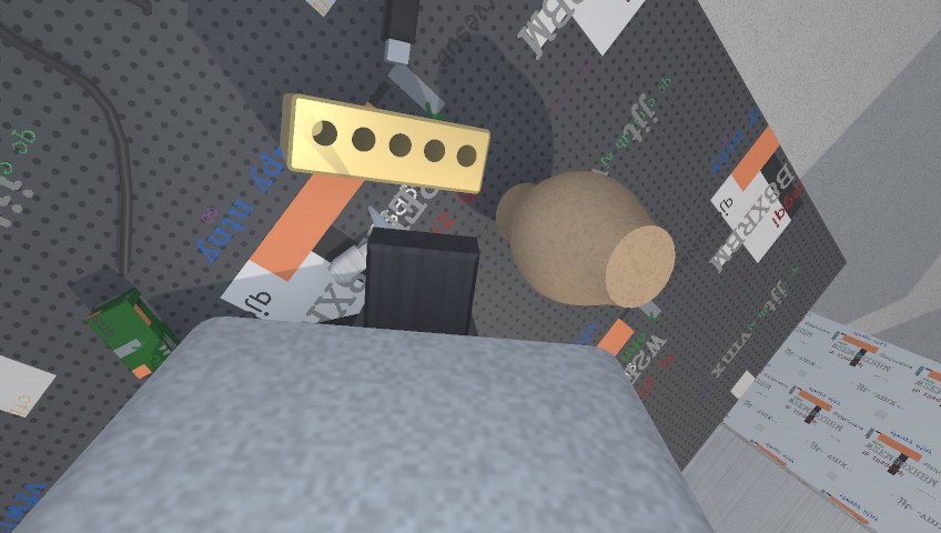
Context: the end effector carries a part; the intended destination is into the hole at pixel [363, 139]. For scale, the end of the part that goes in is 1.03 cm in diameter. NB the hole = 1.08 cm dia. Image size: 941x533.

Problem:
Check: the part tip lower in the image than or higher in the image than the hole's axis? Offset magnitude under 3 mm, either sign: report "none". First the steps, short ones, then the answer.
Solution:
Tip at [370, 208], hole at [363, 139]
Gap along the axis ≈ 8.3 mm
Pushed straight in, it lands at [366, 204]
Its miss has a component of 64.8 px toward the bottom of the picture
Scale that way ≈ 2.19 px/mm
Offset = 64.8 / 2.19 = 29.6 mm
=> lower

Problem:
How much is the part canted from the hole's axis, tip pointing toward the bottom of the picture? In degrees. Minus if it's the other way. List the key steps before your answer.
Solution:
Tip at [370, 208]
20 mm back along its center line: [380, 223]
If it were straight, that would be at [380, 218]
The difference has a component of 5.1 px toward the bottom of the picture
At about 2.32 px/mm, that's 5.1 / 2.32 = 2.2 mm
Its tail end leans asin(2.2 / 20) = 6° that way, so its tip points toward the top of the picture
=> -6

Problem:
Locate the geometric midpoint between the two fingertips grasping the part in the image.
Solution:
[420, 281]

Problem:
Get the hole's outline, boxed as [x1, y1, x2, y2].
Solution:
[351, 127, 375, 151]

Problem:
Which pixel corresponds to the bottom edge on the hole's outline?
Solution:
[364, 151]

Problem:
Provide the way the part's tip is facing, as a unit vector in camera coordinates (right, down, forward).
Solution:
[-0.37, -0.42, 0.83]
